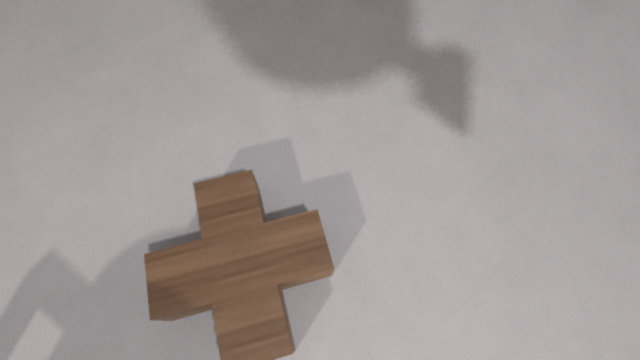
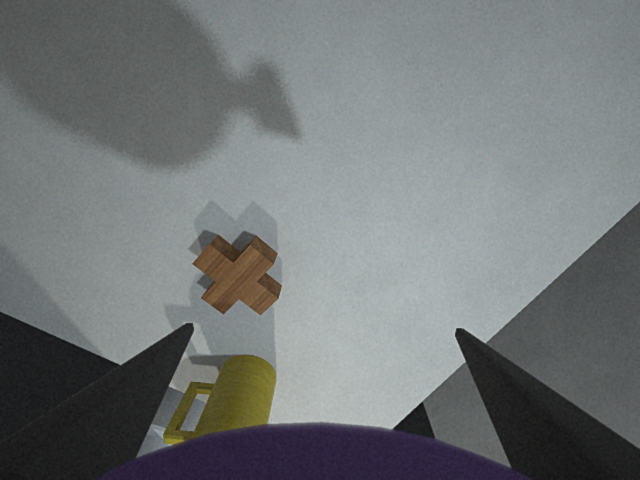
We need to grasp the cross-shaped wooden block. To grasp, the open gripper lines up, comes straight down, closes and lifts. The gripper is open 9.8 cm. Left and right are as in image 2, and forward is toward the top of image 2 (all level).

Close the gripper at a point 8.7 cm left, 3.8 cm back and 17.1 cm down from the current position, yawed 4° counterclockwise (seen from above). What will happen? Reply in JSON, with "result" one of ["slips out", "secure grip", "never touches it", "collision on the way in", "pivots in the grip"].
{"result": "slips out"}
